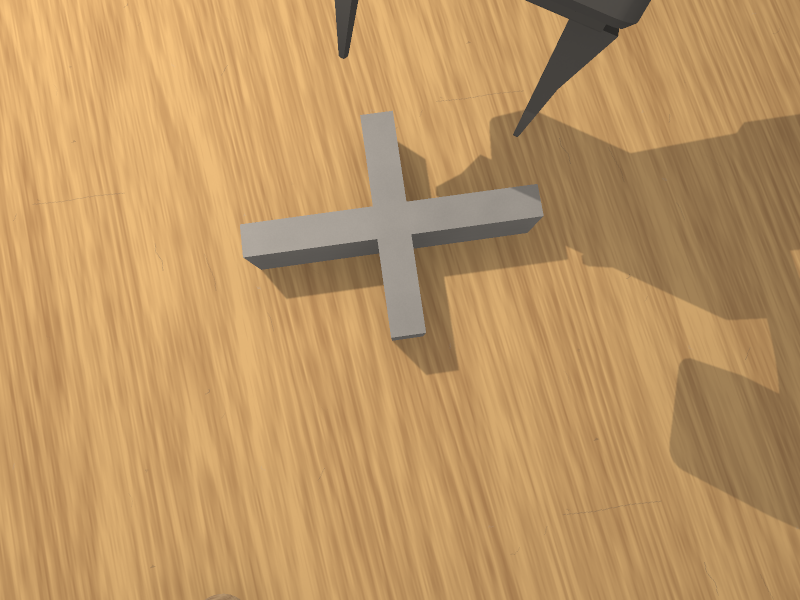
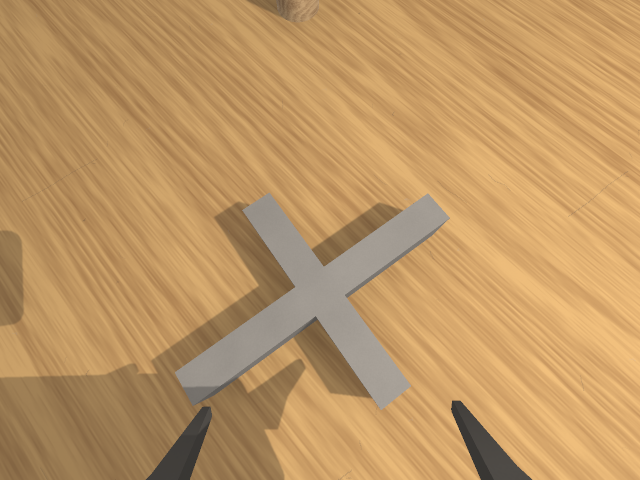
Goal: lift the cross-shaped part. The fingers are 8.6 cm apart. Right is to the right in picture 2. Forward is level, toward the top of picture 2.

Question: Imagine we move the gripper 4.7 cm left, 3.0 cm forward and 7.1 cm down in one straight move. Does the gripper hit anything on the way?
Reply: Yes

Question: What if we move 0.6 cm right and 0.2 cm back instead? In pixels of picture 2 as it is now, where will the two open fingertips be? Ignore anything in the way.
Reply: (228, 418) and (470, 412)

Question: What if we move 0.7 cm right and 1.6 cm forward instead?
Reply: (234, 363) and (466, 356)

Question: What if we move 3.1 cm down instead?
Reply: (234, 396) and (426, 391)

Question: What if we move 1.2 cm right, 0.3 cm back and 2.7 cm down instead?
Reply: (259, 406) and (458, 401)

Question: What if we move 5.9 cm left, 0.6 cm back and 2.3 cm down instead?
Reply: (91, 413) and (293, 408)

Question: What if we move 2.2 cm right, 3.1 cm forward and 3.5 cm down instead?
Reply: (286, 325) and (465, 320)
